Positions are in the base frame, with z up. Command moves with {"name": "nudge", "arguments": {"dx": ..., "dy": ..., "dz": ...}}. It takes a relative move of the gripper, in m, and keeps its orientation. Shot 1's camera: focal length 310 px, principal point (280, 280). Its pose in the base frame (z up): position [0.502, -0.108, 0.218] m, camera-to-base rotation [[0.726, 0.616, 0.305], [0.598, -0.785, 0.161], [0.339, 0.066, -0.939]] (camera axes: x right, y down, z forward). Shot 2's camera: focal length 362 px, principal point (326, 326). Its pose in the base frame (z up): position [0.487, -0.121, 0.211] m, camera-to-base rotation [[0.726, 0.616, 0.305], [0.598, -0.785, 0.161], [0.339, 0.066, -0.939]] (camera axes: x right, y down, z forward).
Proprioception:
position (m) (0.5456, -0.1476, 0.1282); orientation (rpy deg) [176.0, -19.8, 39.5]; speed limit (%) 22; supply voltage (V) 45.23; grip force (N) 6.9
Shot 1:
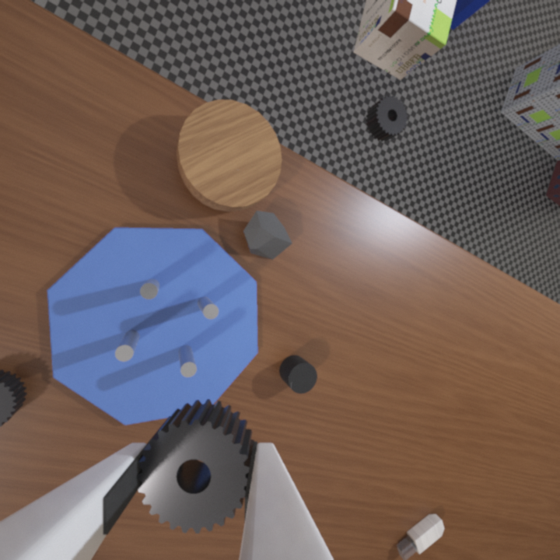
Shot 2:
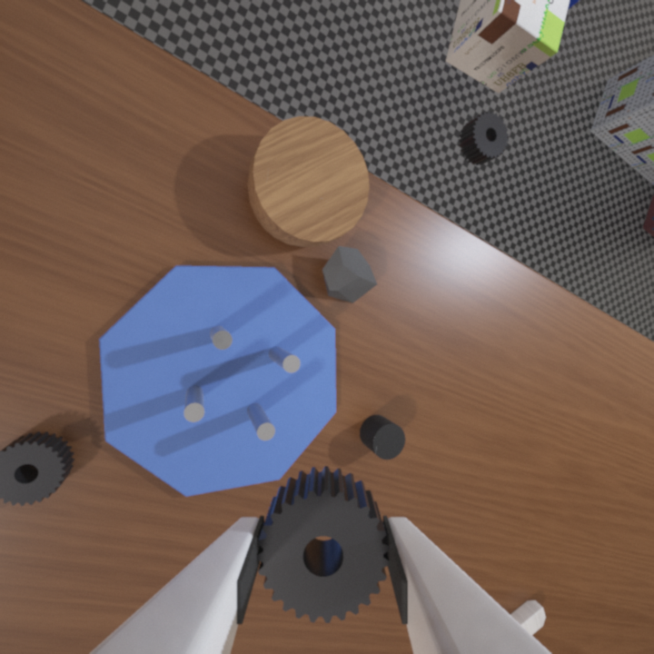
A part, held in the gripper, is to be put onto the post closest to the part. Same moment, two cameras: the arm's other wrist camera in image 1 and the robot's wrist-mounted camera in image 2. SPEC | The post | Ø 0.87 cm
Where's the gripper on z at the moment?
0.1282

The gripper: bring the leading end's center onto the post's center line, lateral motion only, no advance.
{"name": "nudge", "arguments": {"dx": 0.0021, "dy": -0.0031, "dz": 0.0000}}

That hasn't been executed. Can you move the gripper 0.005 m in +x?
{"name": "nudge", "arguments": {"dx": 0.0050, "dy": 0.0000, "dz": 0.0000}}
